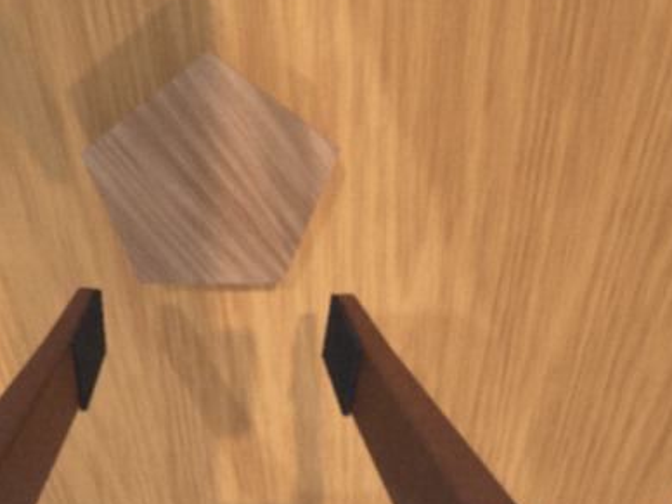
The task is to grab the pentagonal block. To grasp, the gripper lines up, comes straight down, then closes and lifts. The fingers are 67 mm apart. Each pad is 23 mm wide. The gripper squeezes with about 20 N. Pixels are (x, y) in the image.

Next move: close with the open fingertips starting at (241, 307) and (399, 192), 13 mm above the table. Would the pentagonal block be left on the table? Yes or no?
Yes
